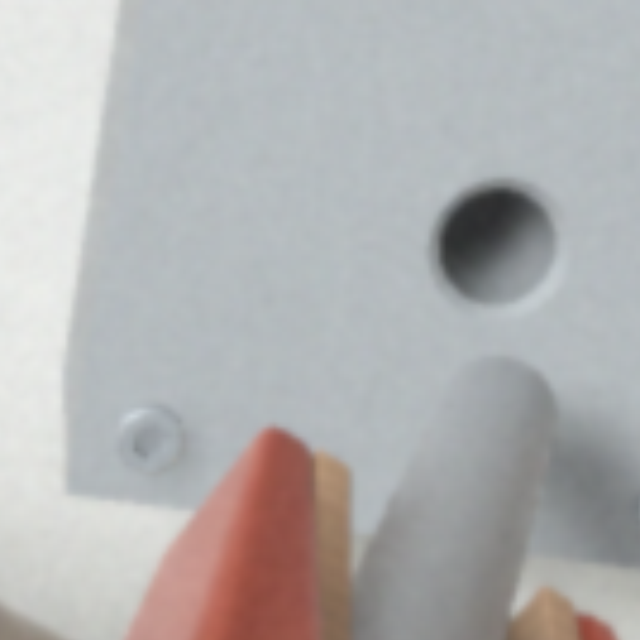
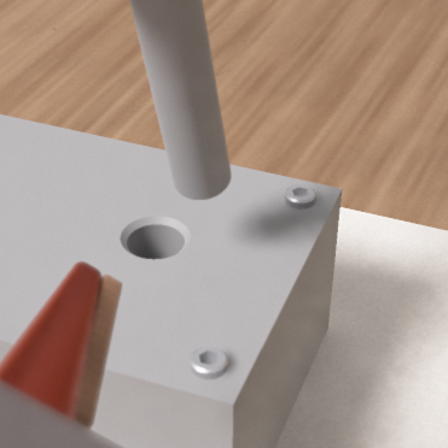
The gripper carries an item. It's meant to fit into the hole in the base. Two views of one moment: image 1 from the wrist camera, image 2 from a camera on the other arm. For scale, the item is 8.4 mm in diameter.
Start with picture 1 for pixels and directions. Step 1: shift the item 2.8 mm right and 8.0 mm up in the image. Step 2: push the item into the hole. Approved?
Not yet. Tilt the item's tail end 16 degrees right and 4 degrees down in the image, pivoting on its tip. Then make that move, and guide it straight in.
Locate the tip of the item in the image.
[497, 415]
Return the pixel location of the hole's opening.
[500, 250]
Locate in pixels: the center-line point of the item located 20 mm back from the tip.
[468, 497]
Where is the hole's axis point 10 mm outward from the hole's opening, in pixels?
[528, 285]
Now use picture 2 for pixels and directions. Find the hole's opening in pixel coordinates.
[155, 237]
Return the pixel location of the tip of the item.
[202, 177]
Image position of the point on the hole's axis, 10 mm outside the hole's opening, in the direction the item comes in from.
[152, 183]
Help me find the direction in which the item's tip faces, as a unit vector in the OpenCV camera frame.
[0.10, 0.53, 0.84]
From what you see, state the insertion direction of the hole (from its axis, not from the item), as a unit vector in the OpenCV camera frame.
[-0.02, 0.74, 0.67]
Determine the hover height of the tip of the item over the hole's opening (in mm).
14.1
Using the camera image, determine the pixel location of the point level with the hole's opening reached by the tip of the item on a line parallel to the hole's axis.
[202, 254]
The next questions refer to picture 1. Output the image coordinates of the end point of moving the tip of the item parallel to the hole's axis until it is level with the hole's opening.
[460, 355]
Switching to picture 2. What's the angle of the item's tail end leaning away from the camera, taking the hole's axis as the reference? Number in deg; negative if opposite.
-15
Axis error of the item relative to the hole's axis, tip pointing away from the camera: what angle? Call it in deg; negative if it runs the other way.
15
